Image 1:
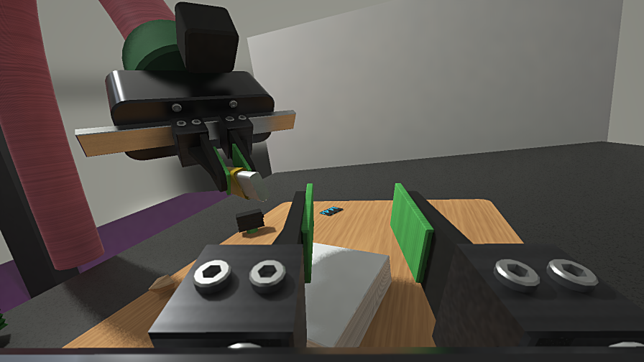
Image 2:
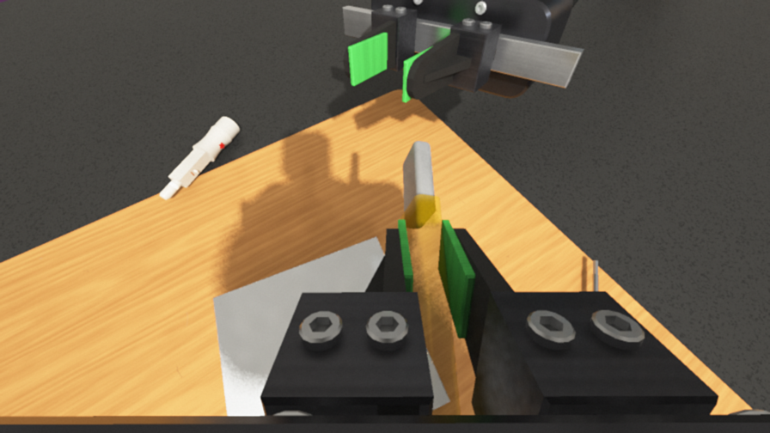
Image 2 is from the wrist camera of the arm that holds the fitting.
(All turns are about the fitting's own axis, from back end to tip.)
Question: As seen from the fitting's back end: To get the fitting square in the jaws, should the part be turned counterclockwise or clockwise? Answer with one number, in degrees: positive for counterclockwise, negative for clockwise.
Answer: 14
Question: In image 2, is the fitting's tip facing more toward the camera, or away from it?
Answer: Away
